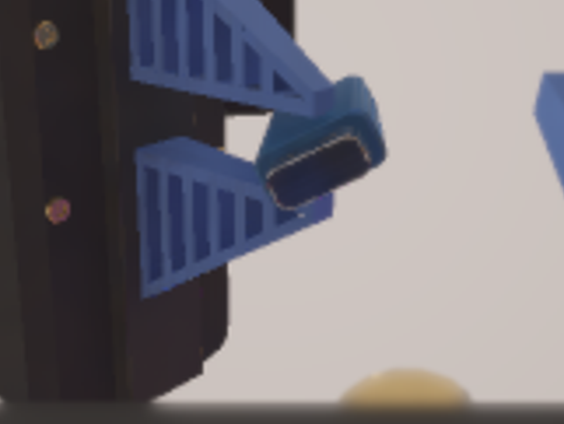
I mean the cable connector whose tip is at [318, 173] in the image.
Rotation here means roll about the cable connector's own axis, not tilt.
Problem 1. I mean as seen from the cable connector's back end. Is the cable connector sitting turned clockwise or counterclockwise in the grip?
clockwise

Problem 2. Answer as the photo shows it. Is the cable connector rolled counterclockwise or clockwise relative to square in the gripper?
counterclockwise

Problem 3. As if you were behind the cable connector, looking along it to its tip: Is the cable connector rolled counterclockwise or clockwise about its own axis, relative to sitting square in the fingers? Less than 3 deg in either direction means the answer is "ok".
clockwise
